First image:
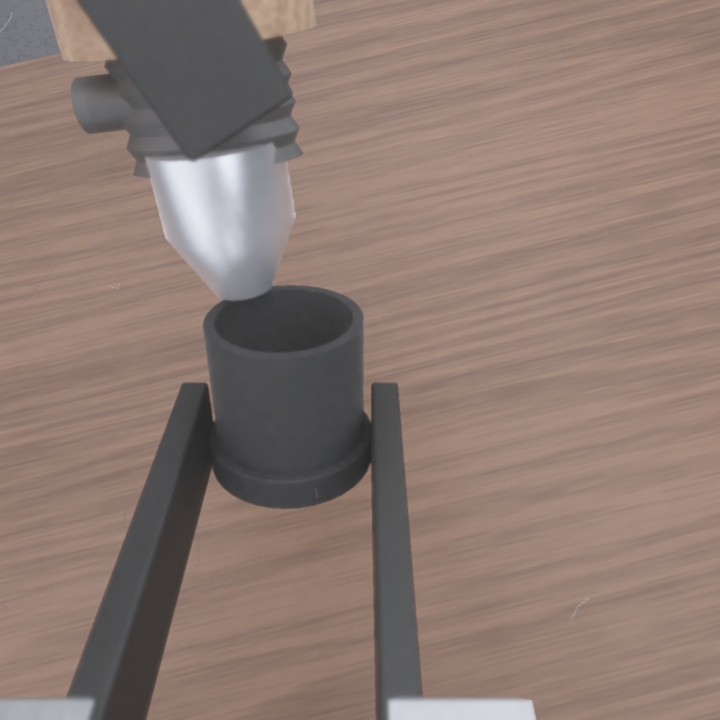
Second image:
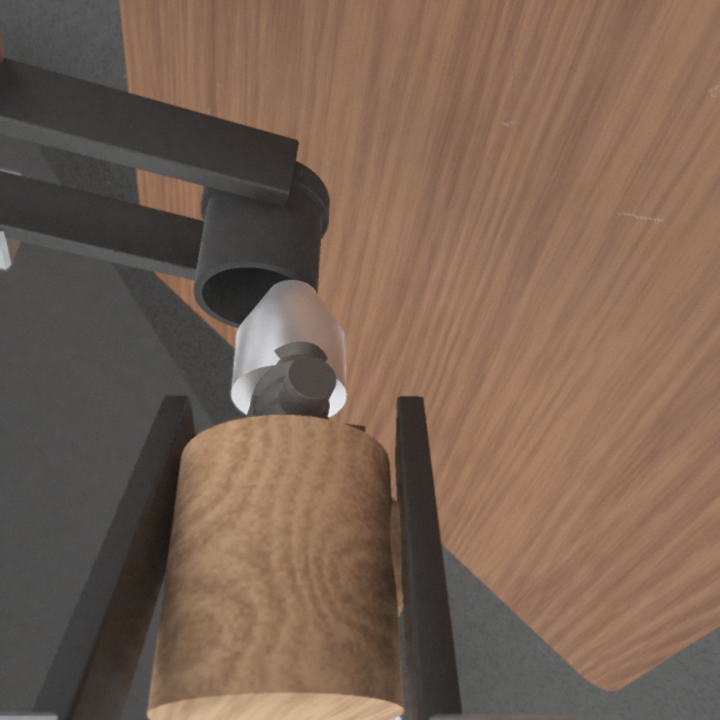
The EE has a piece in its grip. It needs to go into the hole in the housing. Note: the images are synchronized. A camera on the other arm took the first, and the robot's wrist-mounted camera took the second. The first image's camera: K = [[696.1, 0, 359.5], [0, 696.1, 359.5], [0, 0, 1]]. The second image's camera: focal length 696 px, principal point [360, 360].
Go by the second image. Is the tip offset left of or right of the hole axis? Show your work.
Tip at [292, 295], hole at [255, 299]
Gap along the axis ≈ 2.3 mm
Pushed straight in, it lands at [293, 286]
Its miss has a component of 36.3 px right
Scale that way ≈ 4.91 px/mm
Offset = 36.3 / 4.91 = 7.4 mm
So: right
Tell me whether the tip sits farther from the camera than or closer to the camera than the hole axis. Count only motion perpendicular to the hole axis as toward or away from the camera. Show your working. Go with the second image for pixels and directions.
The second image: tip at [292, 295], hole at [255, 299]
The first image: tip at [244, 287], hole at [284, 318]
Let g be the gap along the axis, d the offset away from the second image's camera, and s the offset to the right in the second image
s ≈ 7.4 mm
In the second image it looks -1.6 mm out along the axis: 0.83 g + 0.55 d - 0.02 s = -1.6
In the first image it looks -6.3 mm across the axis (right is positive): 1.0 d - 0.01 s = -6.3
Solving: g = 2.4 mm, d = -6.2 mm
So: closer
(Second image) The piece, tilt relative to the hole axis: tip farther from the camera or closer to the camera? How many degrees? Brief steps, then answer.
If it were straight, the piece would be seen about 56° from end-on
It's seen about 50° from end-on
Its back end leans 56 - 50 = 6° closer to the camera, so its tip points farther from the camera
So: farther, 6°
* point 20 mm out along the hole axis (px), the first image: [276, 195]
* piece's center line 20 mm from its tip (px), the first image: [219, 167]
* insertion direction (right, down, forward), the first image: [0.00, 0.86, 0.51]
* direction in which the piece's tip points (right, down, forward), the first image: [0.11, 0.87, 0.49]
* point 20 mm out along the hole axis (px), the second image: [246, 384]
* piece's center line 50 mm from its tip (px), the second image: [284, 536]
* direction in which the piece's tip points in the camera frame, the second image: [-0.03, -0.82, 0.57]
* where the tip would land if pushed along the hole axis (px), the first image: [245, 300]
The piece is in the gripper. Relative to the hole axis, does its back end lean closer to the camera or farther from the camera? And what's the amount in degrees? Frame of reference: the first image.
farther, 2°
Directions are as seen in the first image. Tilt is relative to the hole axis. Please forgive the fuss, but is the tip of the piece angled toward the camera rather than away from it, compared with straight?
Yes
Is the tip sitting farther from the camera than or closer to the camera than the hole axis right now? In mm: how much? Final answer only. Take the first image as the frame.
farther, 7.5 mm
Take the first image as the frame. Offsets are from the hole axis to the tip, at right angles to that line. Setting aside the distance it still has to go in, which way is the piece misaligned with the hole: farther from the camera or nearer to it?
Farther
